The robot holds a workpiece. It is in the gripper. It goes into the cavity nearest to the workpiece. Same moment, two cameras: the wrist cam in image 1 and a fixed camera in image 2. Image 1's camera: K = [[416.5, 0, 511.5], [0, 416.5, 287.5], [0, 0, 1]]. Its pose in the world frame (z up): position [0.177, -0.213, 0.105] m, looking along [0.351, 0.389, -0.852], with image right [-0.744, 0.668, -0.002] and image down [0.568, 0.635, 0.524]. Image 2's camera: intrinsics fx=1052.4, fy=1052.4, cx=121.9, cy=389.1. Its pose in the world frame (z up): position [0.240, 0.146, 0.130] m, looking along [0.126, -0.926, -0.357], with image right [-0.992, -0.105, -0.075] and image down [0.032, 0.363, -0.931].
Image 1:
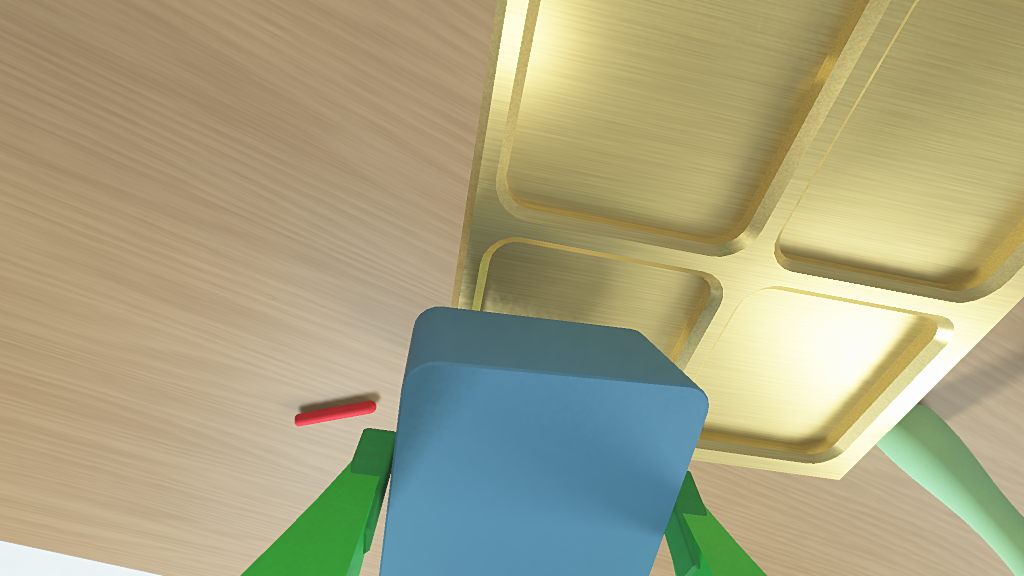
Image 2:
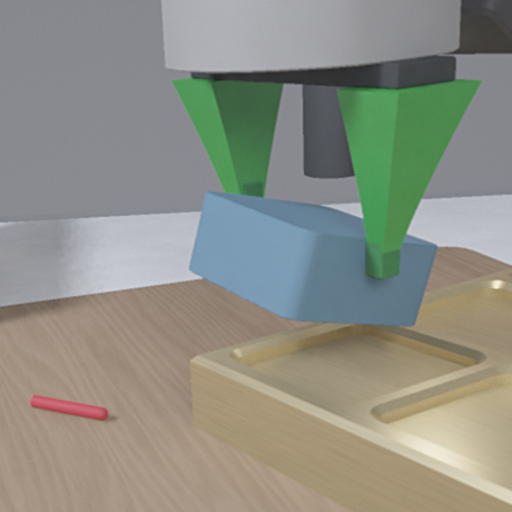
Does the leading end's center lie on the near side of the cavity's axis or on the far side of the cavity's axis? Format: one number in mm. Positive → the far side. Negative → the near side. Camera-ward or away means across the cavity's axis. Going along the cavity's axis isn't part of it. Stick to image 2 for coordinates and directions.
5

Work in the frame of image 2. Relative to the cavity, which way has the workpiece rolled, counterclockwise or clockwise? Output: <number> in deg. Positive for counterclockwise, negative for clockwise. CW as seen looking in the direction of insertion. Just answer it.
0

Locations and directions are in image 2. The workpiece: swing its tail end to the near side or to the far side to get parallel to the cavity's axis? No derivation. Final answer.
near side

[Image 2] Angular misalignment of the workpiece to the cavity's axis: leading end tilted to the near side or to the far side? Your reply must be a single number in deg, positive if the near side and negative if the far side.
6

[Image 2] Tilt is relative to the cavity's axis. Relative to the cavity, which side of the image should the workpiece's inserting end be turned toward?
Right
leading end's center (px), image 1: (518, 422)
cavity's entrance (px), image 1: (578, 353)
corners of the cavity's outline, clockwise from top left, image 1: (493, 241), (723, 283), (640, 435), (460, 410)
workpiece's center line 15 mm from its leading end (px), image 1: (531, 469)
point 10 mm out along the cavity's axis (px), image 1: (584, 381)
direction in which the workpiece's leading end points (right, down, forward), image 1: [-0.15, -0.31, 0.94]
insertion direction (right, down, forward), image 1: [0.00, -0.52, 0.85]
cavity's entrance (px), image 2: (354, 355)
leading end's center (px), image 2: (299, 297)
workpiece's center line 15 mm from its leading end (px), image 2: (312, 247)
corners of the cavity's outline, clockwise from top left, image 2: (227, 353), (360, 316), (488, 357), (347, 403)
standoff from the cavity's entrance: 17 mm
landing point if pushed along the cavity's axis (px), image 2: (300, 350)
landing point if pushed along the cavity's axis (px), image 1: (517, 370)

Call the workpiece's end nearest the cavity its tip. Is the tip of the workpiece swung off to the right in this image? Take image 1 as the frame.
No.

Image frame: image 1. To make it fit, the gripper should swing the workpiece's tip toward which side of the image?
Right

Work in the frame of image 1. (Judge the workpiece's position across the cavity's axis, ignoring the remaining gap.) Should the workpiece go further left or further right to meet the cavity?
right

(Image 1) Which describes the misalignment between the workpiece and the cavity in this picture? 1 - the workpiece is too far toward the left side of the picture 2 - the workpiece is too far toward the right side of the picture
1

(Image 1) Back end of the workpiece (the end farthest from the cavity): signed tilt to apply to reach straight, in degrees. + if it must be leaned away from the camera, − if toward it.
12°

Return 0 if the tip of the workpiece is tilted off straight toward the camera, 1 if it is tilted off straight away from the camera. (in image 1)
1
